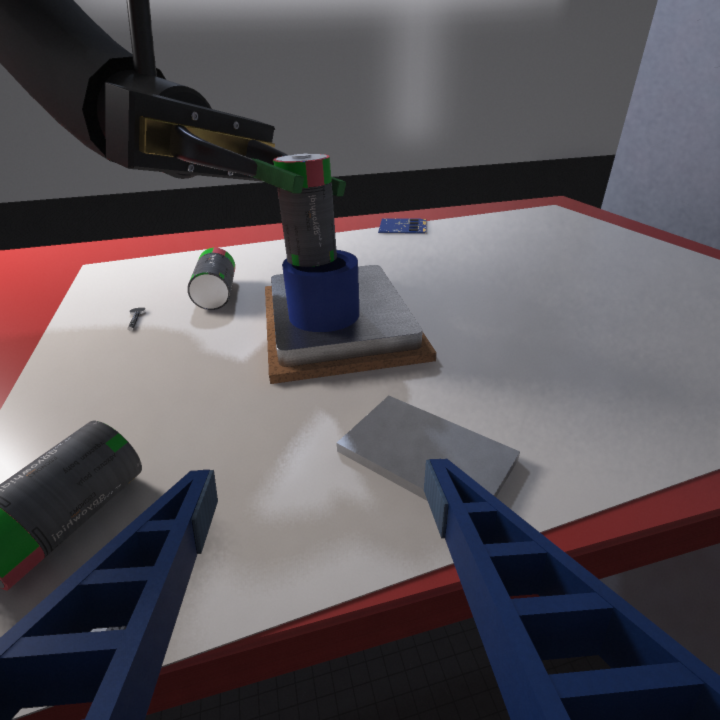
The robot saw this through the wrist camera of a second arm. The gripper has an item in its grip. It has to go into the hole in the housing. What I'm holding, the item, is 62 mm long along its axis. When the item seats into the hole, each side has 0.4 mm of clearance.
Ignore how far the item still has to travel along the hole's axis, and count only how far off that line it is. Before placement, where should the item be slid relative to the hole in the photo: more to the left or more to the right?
It should be slid more to the right.
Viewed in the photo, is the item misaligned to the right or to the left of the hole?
Left
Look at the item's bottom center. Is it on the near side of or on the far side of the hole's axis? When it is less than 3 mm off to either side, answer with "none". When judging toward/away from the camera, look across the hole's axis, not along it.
far side
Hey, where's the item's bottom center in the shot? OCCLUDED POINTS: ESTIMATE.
[312, 258]
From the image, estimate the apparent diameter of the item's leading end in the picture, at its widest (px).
50 px
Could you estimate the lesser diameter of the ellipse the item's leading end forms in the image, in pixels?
16 px
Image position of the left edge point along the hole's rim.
[294, 263]
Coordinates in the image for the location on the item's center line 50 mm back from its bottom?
[303, 177]
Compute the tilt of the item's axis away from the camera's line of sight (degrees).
71.6°
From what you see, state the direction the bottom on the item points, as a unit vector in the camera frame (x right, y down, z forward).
[0.04, 0.85, 0.53]
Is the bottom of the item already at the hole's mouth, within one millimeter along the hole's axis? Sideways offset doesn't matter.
yes
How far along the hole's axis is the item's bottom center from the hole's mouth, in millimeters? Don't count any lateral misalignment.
1 mm
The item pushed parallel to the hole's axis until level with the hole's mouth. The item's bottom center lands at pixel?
[312, 259]
